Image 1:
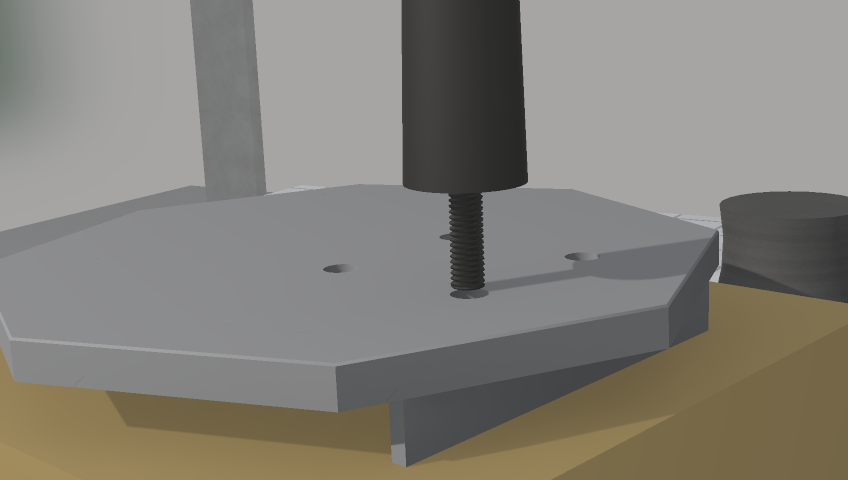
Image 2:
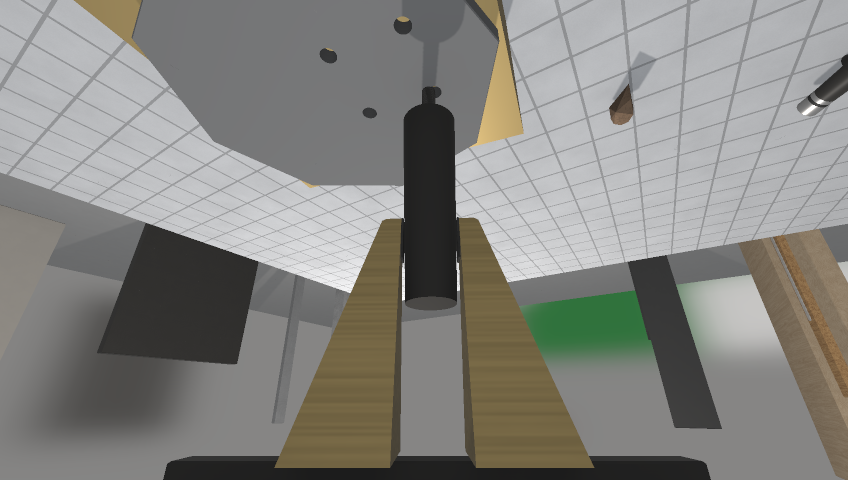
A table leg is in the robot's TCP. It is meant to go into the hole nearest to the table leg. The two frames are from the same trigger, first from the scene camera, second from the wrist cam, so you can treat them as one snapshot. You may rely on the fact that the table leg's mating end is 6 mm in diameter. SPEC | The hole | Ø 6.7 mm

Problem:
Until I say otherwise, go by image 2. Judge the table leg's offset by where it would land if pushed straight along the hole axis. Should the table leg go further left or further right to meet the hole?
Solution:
right

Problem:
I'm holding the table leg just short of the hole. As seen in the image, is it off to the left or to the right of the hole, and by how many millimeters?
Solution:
To the left, 2.3 mm

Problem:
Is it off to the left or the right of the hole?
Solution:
left

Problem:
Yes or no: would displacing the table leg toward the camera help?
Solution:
No

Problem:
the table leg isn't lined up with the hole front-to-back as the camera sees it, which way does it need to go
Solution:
back, away from the camera
